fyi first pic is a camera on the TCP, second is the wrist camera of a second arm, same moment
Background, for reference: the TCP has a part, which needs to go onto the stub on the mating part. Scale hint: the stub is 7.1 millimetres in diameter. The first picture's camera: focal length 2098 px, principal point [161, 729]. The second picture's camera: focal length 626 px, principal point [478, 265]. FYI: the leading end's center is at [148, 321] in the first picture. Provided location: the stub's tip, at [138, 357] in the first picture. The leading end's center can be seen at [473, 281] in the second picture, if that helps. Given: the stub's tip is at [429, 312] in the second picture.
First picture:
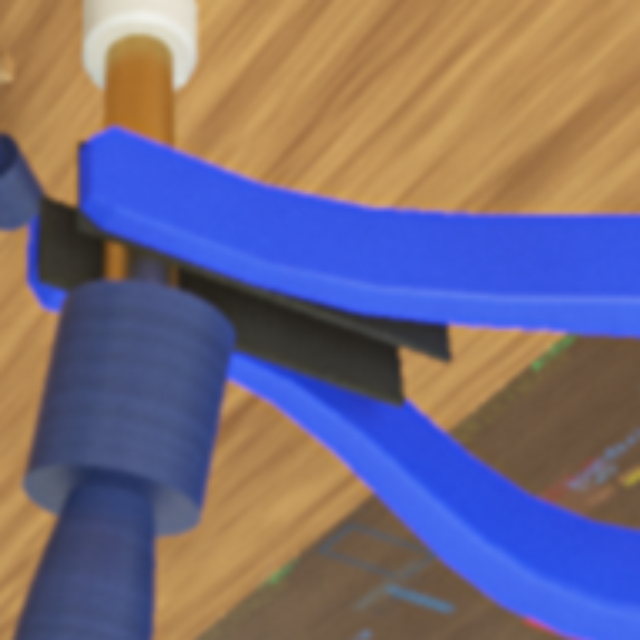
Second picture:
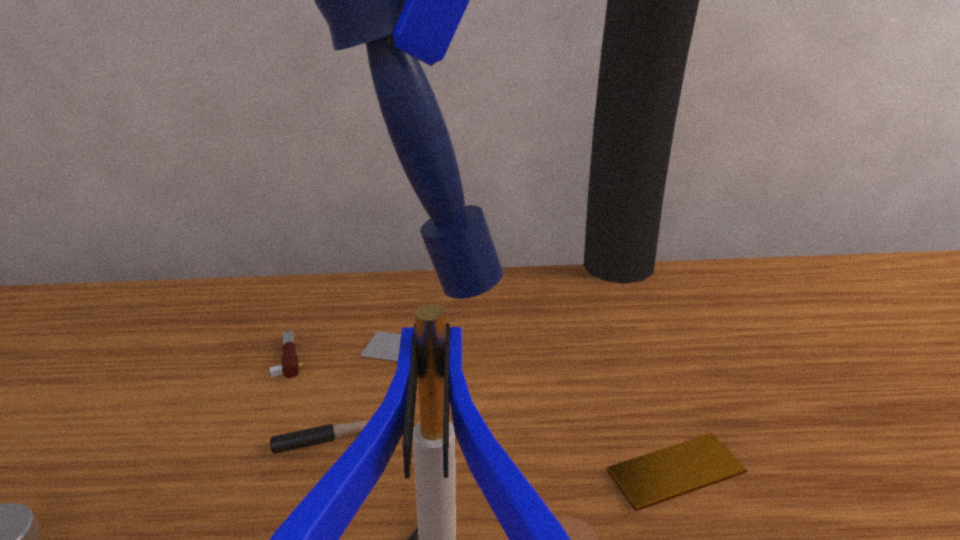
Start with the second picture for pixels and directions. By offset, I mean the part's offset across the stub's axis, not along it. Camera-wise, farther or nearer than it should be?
Farther

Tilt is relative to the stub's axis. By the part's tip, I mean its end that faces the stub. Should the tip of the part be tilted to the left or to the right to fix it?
The tip should be tilted to the left.

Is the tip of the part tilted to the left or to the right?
The tip is tilted to the right.

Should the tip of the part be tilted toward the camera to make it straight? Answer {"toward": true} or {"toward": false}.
{"toward": false}

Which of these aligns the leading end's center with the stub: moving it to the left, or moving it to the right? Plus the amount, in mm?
left, 11 mm

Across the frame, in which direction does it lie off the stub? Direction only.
right

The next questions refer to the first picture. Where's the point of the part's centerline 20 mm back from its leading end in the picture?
[103, 540]

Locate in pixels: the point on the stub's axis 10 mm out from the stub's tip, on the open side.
[137, 445]

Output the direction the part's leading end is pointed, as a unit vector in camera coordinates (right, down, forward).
[0.18, -0.95, 0.25]

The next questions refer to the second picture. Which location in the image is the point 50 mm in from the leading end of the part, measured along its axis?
[398, 77]

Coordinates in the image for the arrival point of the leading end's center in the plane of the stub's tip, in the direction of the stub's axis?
[473, 301]

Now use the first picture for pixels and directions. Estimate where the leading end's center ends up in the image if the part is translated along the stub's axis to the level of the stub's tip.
[148, 271]

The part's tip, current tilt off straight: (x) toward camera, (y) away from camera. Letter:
x

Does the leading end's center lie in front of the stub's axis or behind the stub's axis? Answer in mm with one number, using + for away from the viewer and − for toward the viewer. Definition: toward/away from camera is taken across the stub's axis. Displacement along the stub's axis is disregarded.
-11

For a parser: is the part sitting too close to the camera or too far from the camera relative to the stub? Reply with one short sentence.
It is too close to the camera.
